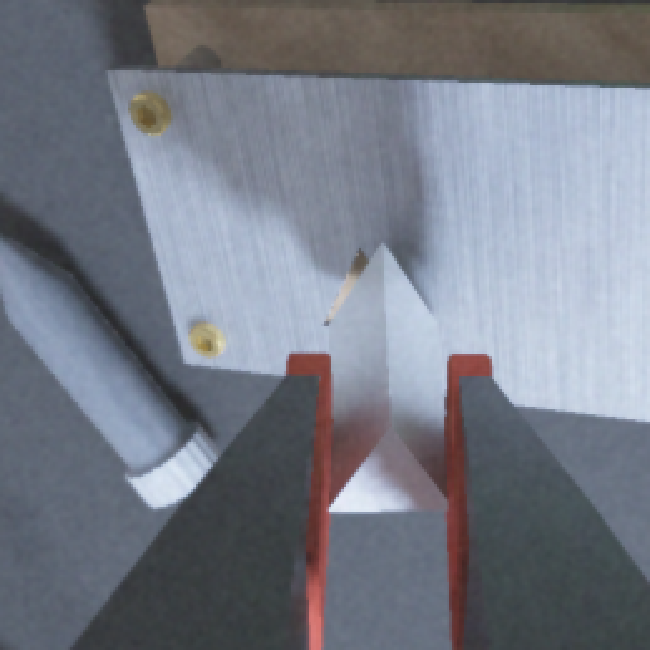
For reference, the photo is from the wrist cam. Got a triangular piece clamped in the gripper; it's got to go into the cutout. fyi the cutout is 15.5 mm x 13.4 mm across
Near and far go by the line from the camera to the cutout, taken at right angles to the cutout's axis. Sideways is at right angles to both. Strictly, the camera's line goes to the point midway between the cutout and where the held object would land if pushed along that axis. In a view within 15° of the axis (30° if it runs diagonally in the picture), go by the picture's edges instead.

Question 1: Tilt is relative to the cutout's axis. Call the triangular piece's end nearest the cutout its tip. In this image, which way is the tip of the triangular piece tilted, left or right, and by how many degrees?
Left, 19 degrees
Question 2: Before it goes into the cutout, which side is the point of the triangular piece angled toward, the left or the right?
It's angled toward the left.
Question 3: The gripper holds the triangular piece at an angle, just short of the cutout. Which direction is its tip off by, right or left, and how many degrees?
Left, 19 degrees
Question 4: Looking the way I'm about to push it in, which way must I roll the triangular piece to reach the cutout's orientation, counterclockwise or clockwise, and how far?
Counterclockwise, 7°.
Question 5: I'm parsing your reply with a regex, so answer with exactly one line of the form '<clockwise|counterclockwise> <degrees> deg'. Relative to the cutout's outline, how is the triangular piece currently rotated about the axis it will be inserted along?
clockwise 7 deg
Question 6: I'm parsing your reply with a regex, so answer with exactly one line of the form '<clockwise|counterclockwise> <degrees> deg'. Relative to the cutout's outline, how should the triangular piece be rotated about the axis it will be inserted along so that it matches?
counterclockwise 7 deg
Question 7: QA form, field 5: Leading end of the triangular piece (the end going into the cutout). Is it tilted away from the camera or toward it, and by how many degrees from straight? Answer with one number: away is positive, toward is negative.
11°
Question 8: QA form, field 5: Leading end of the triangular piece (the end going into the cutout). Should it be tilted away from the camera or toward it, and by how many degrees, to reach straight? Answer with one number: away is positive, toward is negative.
-11°
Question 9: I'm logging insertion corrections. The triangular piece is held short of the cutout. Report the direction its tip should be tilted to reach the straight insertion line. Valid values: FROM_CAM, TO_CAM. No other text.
TO_CAM
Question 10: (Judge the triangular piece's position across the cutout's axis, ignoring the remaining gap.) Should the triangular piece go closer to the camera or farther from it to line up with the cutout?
Farther
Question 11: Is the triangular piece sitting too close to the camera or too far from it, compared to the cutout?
Too close
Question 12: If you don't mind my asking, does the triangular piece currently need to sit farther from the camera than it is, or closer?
farther
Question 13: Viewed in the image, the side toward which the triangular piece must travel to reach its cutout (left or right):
Left
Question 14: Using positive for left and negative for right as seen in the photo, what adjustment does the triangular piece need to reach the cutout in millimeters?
+1.1 mm
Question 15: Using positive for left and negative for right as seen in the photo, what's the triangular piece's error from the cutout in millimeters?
-1.1 mm
